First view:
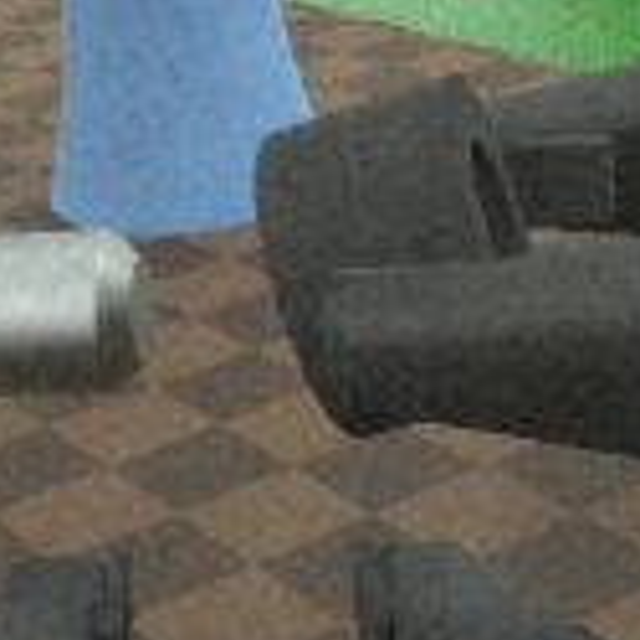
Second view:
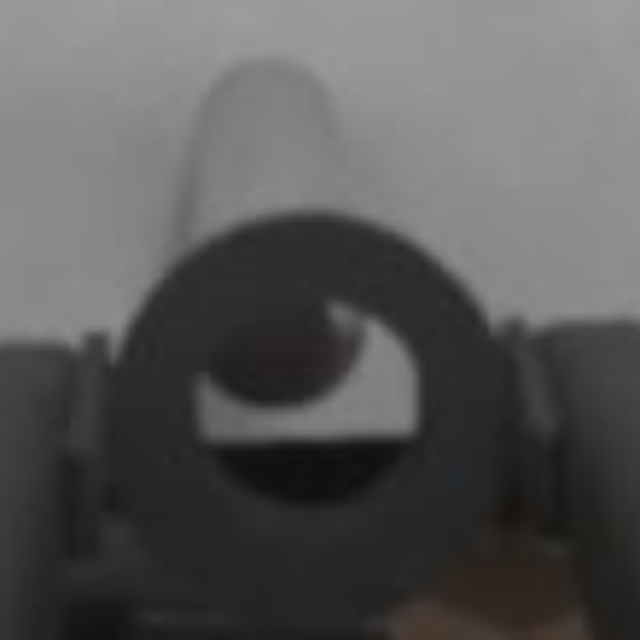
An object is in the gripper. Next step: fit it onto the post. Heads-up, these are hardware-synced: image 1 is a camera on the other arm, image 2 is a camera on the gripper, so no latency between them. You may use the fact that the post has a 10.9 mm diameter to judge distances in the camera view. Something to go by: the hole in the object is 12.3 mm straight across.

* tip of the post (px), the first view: (142, 309)
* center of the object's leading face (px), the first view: (314, 286)
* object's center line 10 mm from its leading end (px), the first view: (456, 243)
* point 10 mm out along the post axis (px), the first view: (289, 303)
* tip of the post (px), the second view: (278, 337)
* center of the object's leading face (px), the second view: (307, 397)
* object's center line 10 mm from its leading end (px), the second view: (309, 416)
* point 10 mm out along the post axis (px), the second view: (281, 397)
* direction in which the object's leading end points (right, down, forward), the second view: [-0.02, 0.04, 1.00]
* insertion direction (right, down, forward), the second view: [-0.04, -0.22, 0.97]
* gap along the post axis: 12 mm
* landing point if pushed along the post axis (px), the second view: (302, 328)
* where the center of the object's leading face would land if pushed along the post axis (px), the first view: (146, 293)
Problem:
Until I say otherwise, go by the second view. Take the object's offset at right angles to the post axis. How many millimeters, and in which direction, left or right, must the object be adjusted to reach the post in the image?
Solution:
1 mm, left
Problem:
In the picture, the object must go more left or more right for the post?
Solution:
More left
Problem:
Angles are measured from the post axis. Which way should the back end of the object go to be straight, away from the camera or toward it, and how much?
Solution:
Away from the camera, 15.3 degrees.
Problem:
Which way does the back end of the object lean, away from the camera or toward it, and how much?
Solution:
Toward the camera, 15.3 degrees.
